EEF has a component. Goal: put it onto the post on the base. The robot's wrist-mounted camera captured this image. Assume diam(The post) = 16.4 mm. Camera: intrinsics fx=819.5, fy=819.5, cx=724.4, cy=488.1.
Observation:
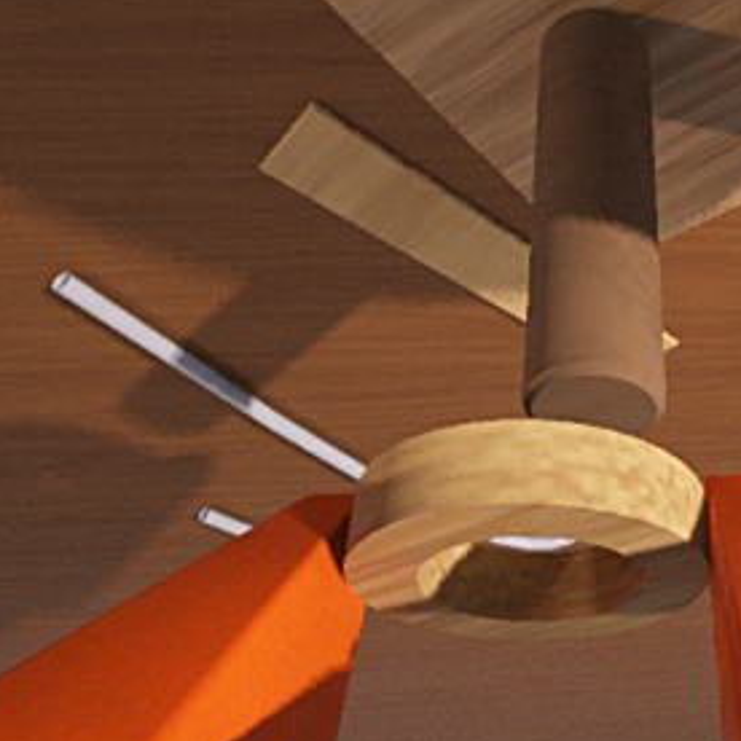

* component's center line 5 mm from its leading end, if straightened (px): [536, 551]
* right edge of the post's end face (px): [656, 414]
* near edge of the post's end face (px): [597, 375]
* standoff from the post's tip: 11.3 mm
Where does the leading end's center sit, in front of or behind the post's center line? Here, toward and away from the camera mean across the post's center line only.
behind
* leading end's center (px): [538, 509]
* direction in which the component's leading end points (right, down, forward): [-0.07, -0.88, 0.47]
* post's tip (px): [595, 412]
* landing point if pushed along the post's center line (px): [541, 422]
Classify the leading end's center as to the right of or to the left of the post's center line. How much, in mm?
left, 6.0 mm
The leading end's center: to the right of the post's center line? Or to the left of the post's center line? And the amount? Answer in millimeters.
left, 6.0 mm
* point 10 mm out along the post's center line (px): [595, 489]
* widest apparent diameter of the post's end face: 125 px
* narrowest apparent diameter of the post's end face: 69 px
